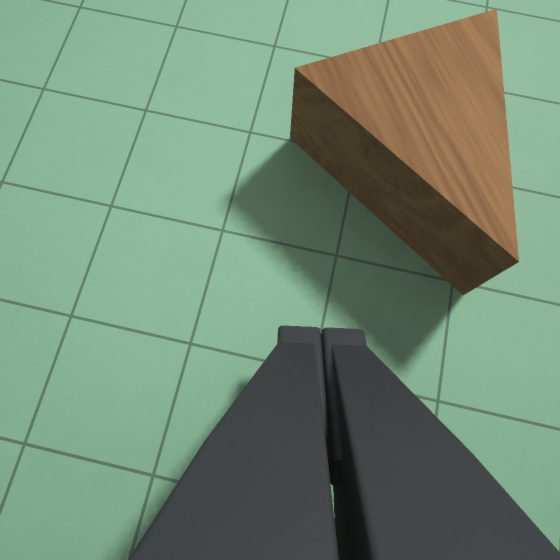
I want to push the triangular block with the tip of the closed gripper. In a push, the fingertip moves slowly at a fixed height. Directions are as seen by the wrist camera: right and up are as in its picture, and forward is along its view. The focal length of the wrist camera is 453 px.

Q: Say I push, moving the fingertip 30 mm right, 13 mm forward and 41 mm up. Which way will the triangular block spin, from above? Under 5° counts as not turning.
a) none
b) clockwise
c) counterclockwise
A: c

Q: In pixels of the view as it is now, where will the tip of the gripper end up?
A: (435, 164)

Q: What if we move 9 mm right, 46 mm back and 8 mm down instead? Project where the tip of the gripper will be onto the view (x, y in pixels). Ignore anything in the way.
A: (430, 455)

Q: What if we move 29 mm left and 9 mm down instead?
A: (188, 378)
